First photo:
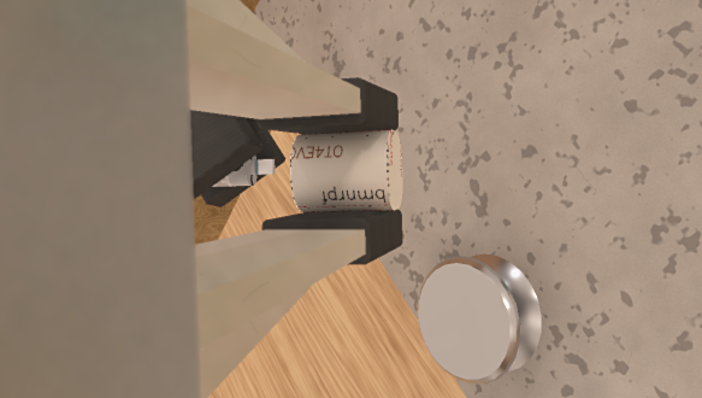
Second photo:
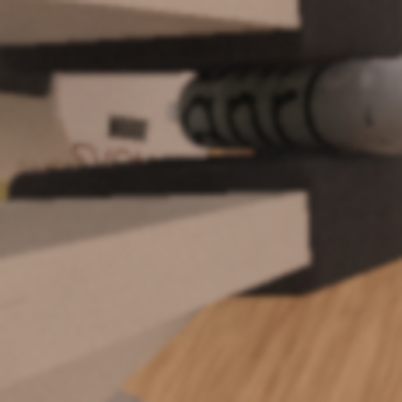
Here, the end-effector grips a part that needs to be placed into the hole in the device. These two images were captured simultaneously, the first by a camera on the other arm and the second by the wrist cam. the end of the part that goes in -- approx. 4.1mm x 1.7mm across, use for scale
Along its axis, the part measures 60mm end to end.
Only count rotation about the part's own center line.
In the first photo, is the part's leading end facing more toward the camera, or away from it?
toward
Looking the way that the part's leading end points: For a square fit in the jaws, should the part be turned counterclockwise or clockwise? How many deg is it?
counterclockwise, 9°
